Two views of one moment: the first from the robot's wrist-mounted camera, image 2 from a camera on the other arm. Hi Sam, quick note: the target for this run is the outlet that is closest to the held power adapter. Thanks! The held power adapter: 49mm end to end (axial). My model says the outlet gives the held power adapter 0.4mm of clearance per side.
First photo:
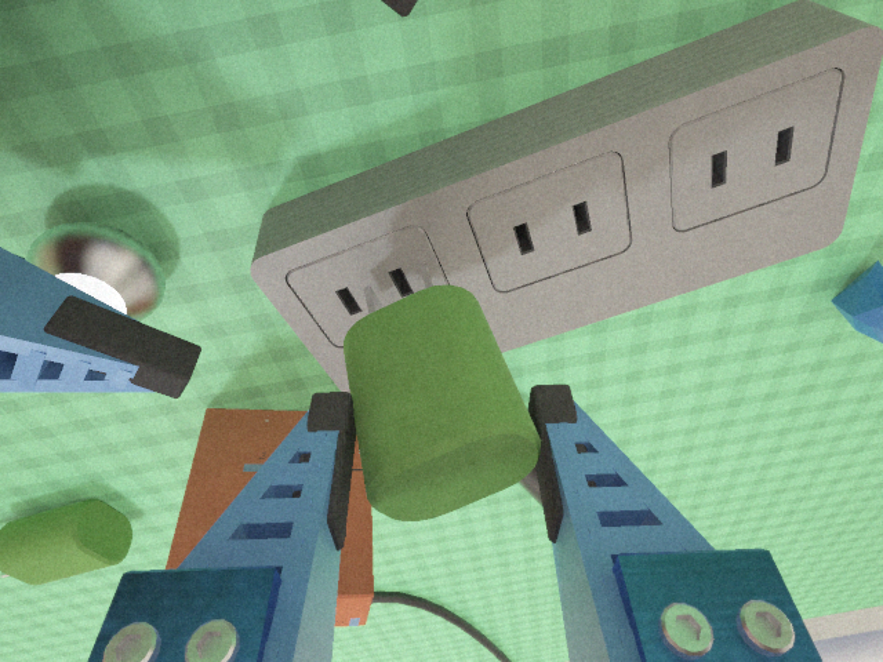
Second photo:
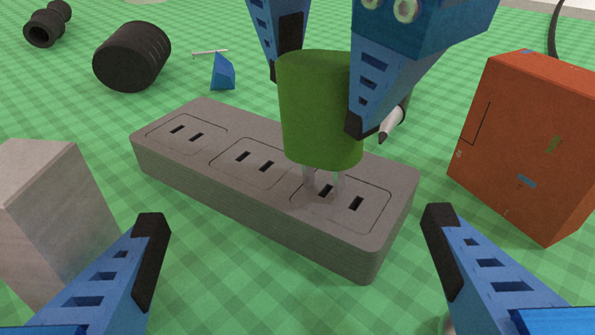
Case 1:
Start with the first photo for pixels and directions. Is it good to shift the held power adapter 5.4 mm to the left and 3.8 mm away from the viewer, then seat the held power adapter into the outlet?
Not yet. Swing the held power adapter's rear end 7° to the left, pivoting on its tip. Then make that move, and slide it straight in.

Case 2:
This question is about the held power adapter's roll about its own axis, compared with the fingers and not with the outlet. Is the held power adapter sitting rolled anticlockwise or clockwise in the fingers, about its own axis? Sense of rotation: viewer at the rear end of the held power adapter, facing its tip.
anticlockwise
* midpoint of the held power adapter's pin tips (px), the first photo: (398, 282)
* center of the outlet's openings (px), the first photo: (374, 292)
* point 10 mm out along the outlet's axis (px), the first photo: (376, 322)
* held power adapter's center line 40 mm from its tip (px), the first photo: (443, 432)
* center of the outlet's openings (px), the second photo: (340, 196)
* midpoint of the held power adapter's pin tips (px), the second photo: (324, 189)
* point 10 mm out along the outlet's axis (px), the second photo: (342, 176)
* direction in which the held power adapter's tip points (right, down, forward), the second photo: [0.07, 0.83, 0.55]
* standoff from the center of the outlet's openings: 1.9 mm
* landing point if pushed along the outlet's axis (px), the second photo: (323, 193)
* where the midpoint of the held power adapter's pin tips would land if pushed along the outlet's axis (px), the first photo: (398, 277)

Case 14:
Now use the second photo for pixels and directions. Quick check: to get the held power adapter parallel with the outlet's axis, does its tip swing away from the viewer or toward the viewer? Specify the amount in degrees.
away, 6°

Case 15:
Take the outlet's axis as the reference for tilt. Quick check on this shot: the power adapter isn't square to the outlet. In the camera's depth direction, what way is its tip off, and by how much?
Toward the camera, 6°
